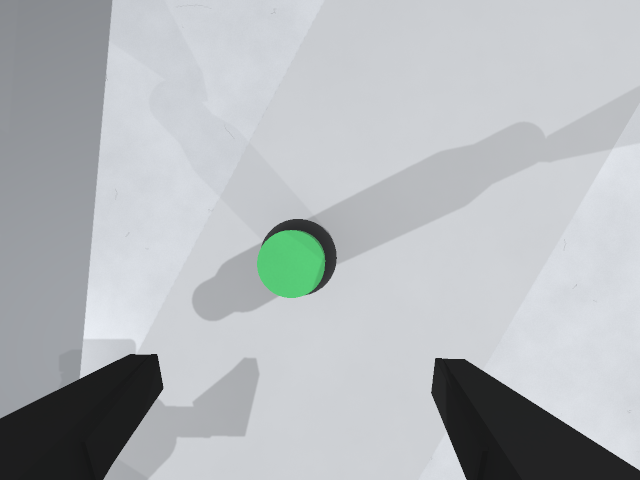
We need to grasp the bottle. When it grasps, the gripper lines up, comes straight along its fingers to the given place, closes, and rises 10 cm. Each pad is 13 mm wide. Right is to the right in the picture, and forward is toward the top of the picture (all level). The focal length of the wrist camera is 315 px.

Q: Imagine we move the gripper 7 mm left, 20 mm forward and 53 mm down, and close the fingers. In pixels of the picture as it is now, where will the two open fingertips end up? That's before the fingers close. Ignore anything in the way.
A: [206, 277] and [380, 279]

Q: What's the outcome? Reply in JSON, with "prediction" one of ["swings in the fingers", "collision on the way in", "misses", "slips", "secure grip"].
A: {"prediction": "secure grip"}

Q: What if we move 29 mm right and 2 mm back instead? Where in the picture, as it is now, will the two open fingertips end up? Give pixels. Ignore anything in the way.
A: [256, 378] and [531, 382]

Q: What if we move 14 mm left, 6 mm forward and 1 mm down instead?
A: [118, 347] and [383, 351]

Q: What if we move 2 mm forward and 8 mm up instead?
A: [146, 374] and [442, 379]

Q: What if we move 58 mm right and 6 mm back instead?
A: [351, 394] and [631, 399]
